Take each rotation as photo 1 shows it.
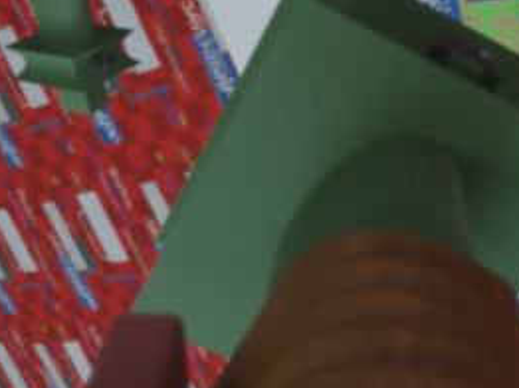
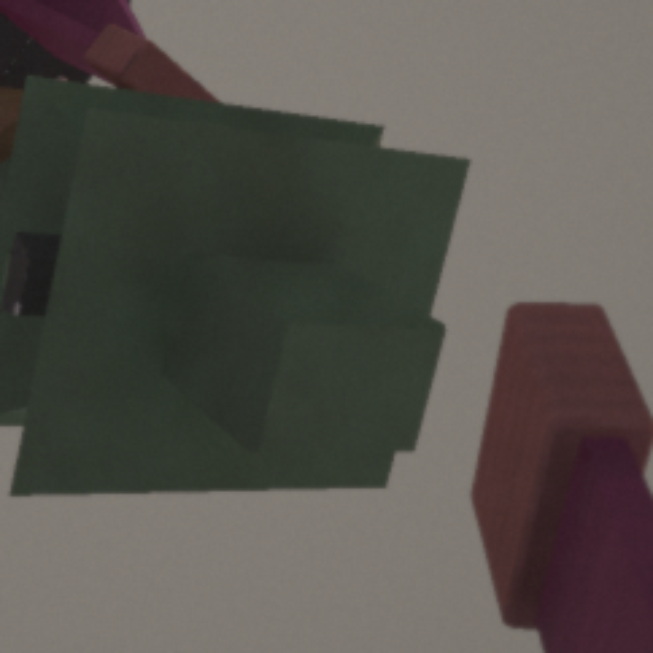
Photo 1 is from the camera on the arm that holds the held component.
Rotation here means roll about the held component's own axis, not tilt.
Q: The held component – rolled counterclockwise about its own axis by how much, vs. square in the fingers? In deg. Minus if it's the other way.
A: -28
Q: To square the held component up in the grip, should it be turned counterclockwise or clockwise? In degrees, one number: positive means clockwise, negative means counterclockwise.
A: -28
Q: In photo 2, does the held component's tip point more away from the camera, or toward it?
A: Toward
